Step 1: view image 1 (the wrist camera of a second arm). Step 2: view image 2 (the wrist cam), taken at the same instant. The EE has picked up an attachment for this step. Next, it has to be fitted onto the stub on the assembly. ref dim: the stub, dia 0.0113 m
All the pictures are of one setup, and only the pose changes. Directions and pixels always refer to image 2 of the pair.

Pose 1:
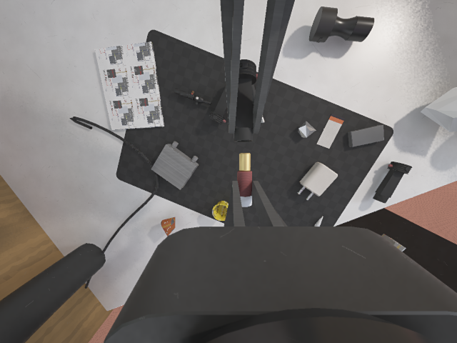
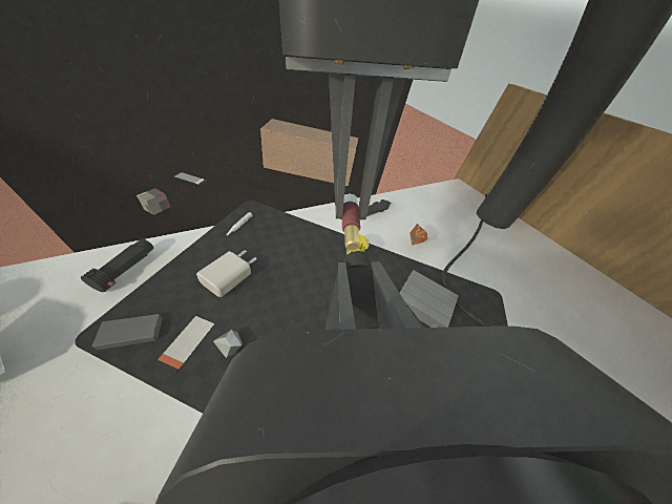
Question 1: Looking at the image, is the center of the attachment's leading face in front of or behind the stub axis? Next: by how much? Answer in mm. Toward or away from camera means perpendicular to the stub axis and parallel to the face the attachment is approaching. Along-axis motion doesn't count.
1.0 mm in front
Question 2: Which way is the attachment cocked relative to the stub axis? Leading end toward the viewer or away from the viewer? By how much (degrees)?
2° toward
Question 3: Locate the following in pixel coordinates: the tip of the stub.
(352, 246)
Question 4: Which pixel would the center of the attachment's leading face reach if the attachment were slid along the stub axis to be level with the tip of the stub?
(355, 245)
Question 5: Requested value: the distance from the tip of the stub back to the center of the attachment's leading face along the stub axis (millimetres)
11.2

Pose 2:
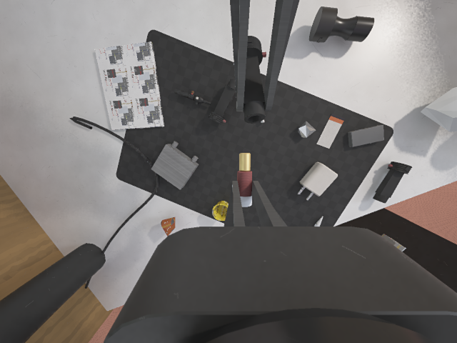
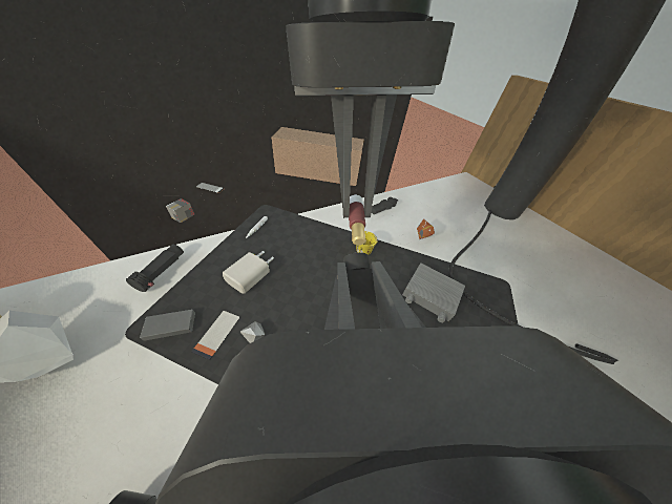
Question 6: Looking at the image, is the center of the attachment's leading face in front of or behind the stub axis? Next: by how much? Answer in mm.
18.5 mm in front
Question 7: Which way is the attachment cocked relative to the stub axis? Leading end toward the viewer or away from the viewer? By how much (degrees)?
15° toward
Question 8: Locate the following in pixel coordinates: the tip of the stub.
(359, 242)
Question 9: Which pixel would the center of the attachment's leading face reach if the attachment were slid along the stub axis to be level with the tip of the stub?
(353, 227)
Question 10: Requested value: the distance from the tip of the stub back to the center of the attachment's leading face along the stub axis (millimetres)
28.6
